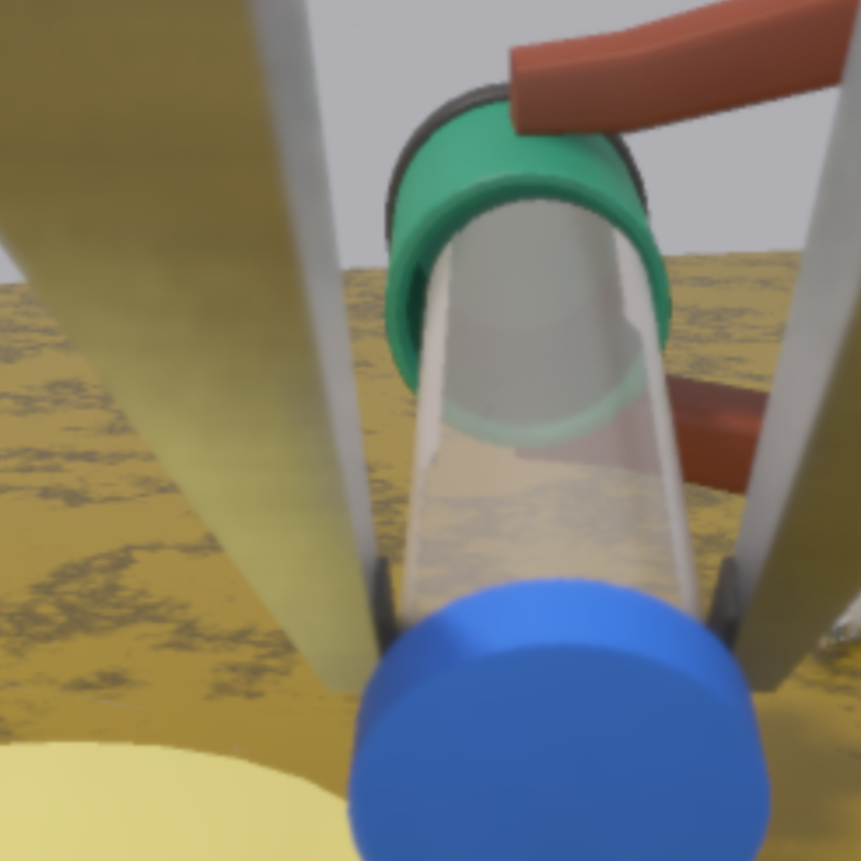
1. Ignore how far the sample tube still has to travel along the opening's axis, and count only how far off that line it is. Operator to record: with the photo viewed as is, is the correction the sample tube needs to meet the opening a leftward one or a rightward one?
Leftward

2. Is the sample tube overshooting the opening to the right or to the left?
right

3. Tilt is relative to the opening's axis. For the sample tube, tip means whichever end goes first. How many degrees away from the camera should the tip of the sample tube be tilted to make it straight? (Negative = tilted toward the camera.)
7.2°

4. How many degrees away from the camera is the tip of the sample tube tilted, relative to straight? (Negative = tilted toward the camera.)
-7.2°

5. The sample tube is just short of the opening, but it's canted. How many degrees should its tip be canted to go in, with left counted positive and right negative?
+2.5°

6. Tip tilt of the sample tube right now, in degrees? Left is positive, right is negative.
-2.5°

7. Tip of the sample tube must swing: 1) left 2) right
1

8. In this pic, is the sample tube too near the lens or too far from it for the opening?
Too near

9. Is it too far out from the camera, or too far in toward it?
Too far in toward the camera, 2.4 mm.
